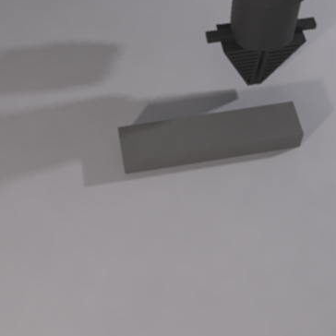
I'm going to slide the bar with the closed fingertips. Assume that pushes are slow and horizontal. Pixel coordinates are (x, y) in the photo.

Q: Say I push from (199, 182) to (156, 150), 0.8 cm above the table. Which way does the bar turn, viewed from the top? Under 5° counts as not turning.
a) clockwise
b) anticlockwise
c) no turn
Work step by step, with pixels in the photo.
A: In the photo, it goes mostly left.
The center of mass is at (210, 137).
The push's line passes below the center of mass.
Pushing left, below the center of mass, turns it clockwise.
Answer: a
